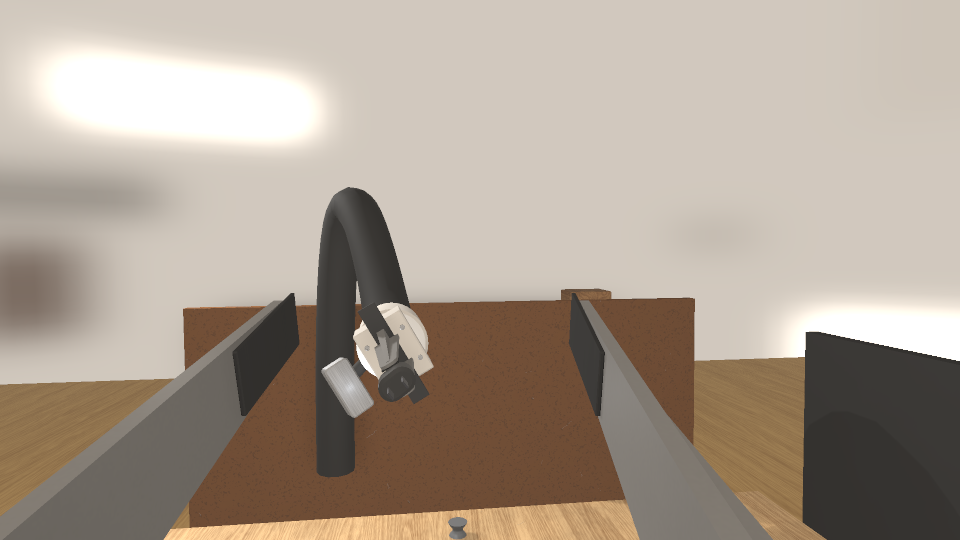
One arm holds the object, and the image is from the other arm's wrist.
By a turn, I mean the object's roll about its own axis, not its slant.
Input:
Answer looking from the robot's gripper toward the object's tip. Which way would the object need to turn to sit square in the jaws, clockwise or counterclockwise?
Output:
Counterclockwise

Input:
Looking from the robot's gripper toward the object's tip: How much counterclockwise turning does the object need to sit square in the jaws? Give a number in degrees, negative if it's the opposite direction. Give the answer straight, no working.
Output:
7.5

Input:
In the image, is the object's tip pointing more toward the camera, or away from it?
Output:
Toward
